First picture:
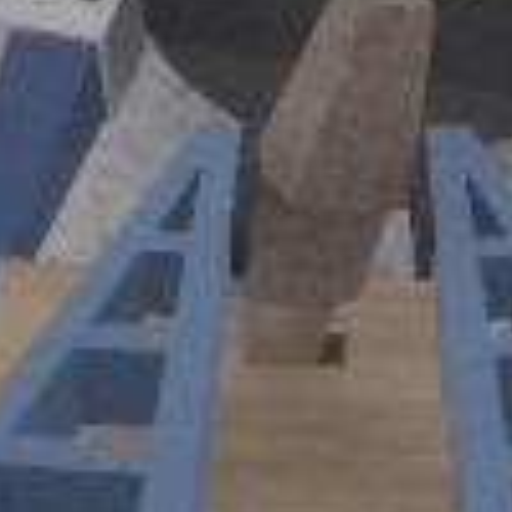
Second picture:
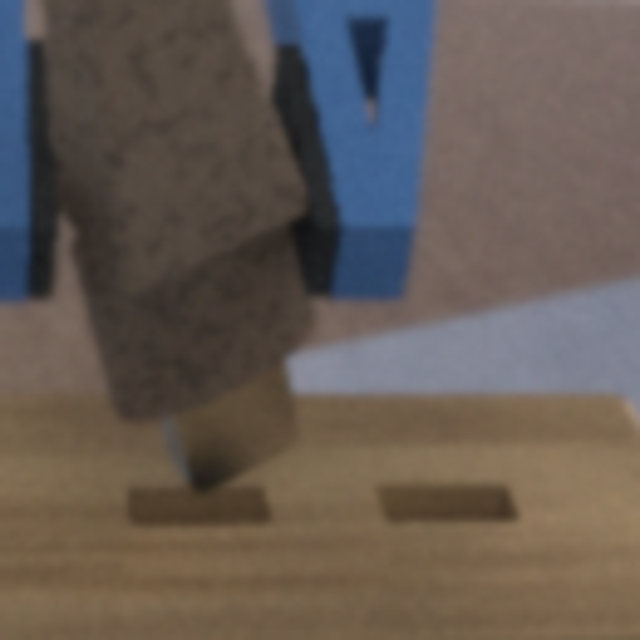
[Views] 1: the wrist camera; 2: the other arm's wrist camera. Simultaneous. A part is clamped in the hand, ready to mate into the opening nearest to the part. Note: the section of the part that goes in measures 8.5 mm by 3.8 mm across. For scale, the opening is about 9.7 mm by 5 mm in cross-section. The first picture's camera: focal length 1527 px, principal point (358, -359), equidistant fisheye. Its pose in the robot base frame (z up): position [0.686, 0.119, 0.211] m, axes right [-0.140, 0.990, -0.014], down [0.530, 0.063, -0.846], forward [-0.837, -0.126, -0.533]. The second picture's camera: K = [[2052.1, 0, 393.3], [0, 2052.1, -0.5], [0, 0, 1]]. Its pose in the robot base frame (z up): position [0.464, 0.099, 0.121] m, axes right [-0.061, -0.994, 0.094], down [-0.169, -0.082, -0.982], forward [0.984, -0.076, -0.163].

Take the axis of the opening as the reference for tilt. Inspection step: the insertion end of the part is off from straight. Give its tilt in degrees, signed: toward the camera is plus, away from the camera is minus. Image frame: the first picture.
15°

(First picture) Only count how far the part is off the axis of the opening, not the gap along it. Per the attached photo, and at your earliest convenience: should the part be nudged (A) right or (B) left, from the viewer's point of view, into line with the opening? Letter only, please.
A

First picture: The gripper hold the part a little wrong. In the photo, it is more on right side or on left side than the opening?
Left side

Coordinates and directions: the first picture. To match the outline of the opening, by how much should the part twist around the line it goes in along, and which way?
Clockwise, 21°.

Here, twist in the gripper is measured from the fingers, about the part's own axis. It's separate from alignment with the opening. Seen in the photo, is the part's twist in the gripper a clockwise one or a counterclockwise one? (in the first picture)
It's a counterclockwise twist.

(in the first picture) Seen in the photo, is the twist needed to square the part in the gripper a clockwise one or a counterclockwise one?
It's a clockwise twist.

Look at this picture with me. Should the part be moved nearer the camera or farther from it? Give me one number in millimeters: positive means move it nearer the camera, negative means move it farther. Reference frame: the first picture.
-2.8 mm

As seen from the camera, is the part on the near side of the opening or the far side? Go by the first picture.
near

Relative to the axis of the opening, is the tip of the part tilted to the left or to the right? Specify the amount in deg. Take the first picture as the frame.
left, 15°
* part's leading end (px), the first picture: (274, 356)
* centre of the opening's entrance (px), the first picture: (302, 348)
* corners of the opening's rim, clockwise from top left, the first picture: (259, 330), (347, 332), (346, 367), (256, 364)
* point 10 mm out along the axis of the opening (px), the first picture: (301, 291)
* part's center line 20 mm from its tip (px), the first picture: (321, 207)
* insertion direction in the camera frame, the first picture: [-0.01, 0.91, 0.42]
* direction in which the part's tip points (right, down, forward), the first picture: [-0.26, 0.95, 0.15]
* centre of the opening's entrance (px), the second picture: (198, 506)
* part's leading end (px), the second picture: (237, 456)
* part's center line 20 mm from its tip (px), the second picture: (190, 244)
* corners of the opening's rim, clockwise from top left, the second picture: (126, 488), (264, 486), (272, 525), (130, 527)
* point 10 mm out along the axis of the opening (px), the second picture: (208, 376)
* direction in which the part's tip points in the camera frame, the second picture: [0.11, 0.82, 0.57]
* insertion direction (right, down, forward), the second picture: [-0.09, 0.95, 0.29]
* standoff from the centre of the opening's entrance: 2.1 mm
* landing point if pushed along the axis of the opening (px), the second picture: (235, 483)
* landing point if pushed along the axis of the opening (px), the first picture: (275, 368)

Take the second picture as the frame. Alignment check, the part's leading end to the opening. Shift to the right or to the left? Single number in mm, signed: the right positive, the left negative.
-2.4

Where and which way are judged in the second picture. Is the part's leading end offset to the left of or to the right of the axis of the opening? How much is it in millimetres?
right, 2.4 mm

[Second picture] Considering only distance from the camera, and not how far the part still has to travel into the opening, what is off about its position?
It is too far from the camera

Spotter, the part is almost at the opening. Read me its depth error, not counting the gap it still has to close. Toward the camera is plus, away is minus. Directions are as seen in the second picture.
-3.3 mm
